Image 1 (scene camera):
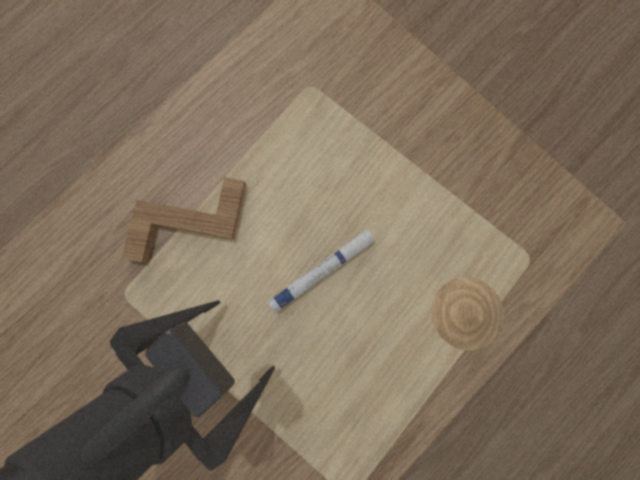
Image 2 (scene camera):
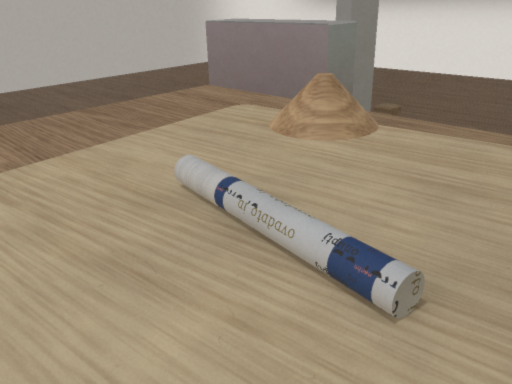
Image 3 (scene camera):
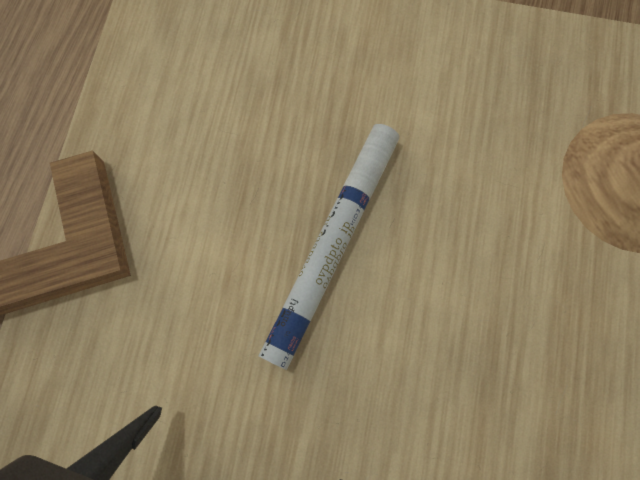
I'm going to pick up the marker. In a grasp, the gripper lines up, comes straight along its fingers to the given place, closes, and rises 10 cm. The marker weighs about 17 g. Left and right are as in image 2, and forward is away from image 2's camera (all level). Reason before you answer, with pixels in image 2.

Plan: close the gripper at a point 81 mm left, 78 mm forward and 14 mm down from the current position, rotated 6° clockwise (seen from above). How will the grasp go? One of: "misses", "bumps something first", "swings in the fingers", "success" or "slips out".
Open fingertips: (144, 262) and (323, 198)
Their height above the table: 5 mm
Way in: clear.
The fingers overlap it by 15 mm from their tips.
Width at the pads: 15 mm
Once gripped, the pads press on it head-on.
Weight: about 17 g
Center of mass: (267, 214)
The pads can hold that.
Answer: success
